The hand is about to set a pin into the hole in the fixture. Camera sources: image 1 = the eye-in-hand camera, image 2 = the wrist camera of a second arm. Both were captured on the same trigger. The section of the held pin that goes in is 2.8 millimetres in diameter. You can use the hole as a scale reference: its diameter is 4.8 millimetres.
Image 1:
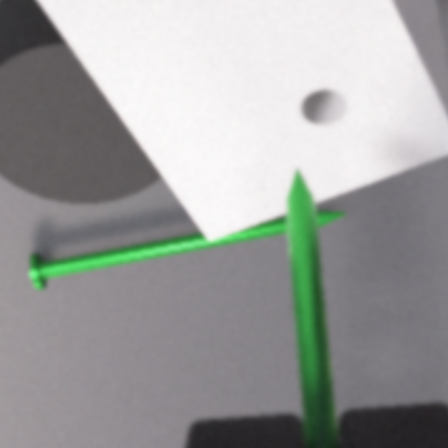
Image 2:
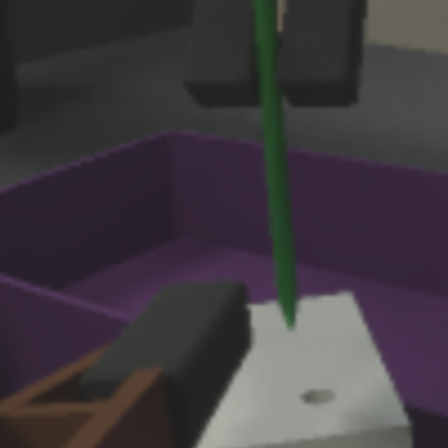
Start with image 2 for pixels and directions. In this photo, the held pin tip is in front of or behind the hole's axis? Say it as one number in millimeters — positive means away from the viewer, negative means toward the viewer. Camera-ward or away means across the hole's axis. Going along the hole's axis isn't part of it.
+1.7
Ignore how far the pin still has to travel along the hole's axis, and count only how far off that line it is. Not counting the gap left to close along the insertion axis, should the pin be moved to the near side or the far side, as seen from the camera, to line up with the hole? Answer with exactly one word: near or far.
near
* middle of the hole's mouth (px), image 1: (323, 107)
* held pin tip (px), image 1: (297, 168)
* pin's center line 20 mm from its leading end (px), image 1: (311, 328)
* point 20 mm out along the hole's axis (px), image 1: (339, 254)
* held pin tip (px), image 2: (291, 332)
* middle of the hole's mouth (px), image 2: (317, 396)
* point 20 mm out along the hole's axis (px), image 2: (305, 261)
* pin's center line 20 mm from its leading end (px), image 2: (279, 192)
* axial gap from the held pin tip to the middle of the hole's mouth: 9.3 mm
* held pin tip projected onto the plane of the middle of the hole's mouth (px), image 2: (297, 392)
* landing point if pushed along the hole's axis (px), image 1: (291, 103)
